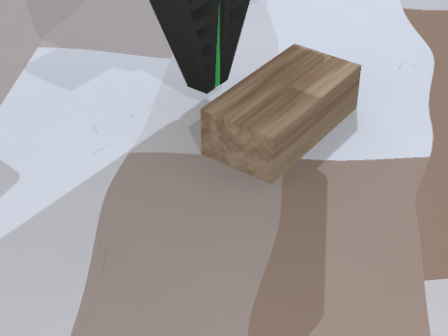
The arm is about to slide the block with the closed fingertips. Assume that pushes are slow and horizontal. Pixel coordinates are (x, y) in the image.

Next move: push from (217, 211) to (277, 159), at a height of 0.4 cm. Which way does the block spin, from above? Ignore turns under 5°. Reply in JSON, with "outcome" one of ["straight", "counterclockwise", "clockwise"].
{"outcome": "counterclockwise"}
